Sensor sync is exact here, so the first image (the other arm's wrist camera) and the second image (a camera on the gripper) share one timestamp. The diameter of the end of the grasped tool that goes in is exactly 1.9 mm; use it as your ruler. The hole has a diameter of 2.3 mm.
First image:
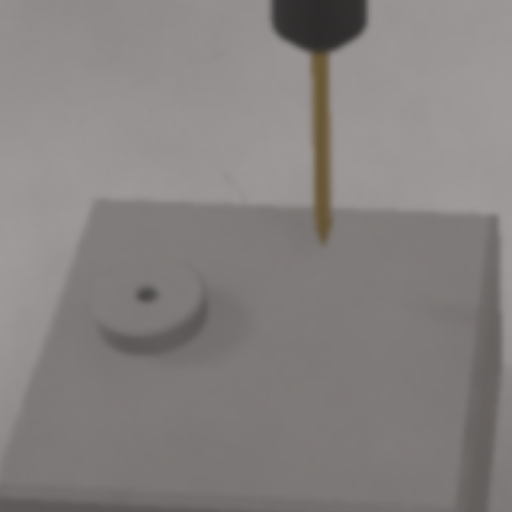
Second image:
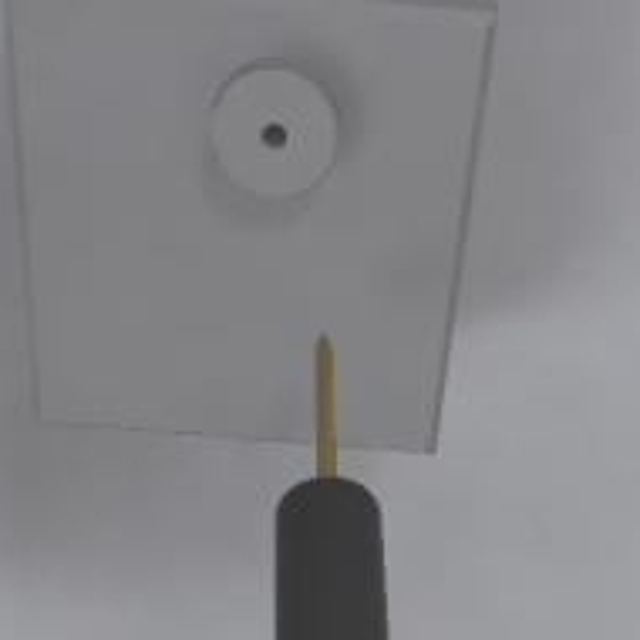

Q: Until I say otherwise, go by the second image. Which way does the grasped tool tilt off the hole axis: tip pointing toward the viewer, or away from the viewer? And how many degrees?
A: 3° toward
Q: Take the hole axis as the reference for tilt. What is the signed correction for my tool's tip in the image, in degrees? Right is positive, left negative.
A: 3°
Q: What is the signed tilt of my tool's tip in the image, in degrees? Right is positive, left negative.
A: -3°
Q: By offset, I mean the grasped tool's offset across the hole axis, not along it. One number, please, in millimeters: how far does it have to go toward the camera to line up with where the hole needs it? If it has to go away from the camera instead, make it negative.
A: +18.6 mm
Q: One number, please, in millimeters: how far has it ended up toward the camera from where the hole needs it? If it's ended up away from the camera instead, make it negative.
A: -18.6 mm
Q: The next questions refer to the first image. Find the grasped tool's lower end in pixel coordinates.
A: [323, 245]
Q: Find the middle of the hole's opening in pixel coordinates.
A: [148, 292]
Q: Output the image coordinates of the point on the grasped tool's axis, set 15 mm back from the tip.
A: [321, 136]
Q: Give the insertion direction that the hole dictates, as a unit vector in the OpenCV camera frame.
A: [0.03, 0.77, 0.64]
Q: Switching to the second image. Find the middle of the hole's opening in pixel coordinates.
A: [274, 138]
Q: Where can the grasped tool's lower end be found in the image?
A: [323, 333]
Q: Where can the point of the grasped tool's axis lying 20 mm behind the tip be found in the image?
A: [326, 454]
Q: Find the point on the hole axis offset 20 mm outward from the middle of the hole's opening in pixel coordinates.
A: [262, 239]
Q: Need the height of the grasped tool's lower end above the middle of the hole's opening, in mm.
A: 2.5
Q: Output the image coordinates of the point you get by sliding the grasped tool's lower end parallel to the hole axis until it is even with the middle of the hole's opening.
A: [323, 321]
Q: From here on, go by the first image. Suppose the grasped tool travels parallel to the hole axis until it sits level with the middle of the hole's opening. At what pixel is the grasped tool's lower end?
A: [325, 262]
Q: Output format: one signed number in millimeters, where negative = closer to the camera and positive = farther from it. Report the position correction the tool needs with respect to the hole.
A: -0.7
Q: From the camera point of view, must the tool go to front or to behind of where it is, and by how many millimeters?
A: To front, 0.7 mm
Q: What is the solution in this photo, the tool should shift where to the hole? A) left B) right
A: A
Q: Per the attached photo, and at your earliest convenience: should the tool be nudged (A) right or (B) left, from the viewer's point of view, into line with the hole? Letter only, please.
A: B
